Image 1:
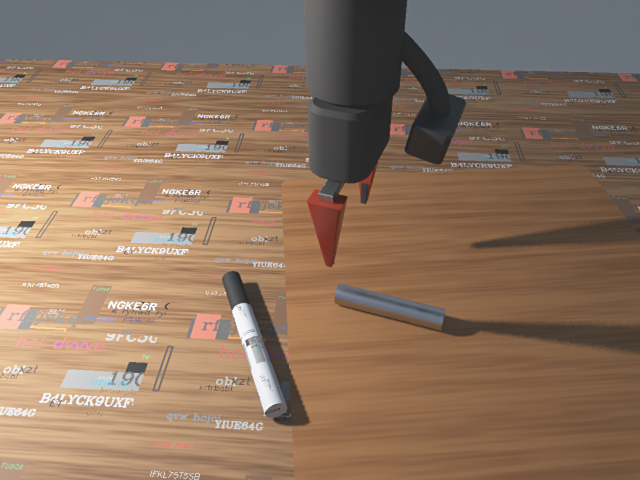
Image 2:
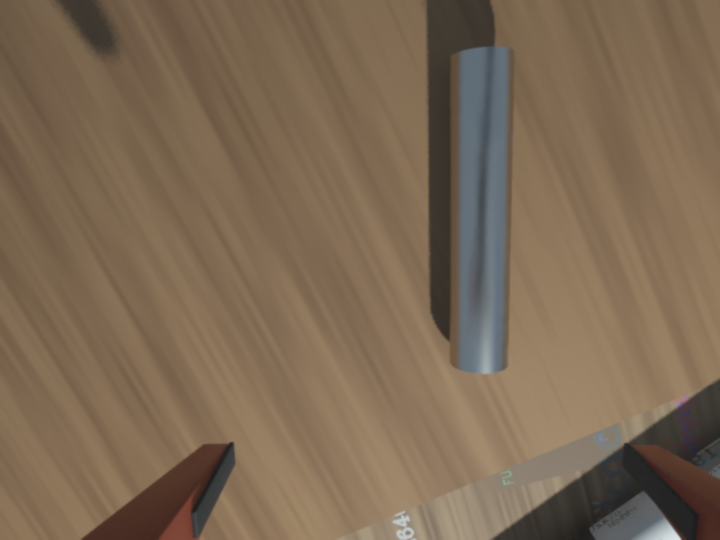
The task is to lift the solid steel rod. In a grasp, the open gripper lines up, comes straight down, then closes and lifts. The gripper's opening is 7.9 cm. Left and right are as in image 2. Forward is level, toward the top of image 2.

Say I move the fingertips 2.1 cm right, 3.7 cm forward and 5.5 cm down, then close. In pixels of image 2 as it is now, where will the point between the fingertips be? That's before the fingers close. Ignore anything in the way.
(480, 242)

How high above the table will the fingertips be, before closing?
0.6 cm

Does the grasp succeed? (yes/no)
yes
